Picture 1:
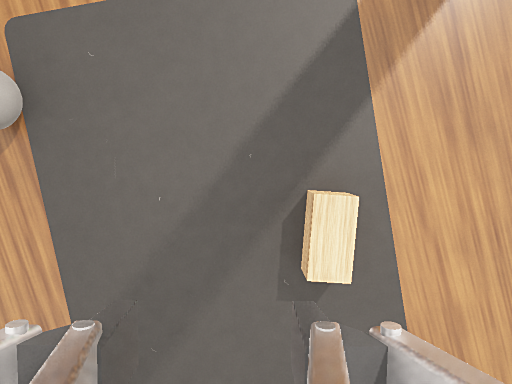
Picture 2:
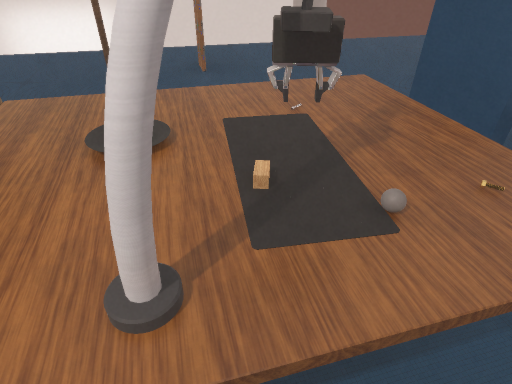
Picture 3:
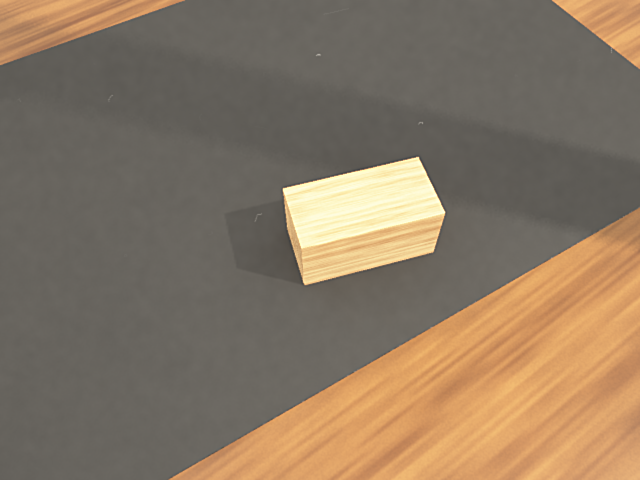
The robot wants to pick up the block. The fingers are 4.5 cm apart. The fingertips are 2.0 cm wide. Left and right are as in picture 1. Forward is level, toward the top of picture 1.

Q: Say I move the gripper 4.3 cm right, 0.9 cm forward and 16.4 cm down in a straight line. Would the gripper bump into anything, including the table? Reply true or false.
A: true
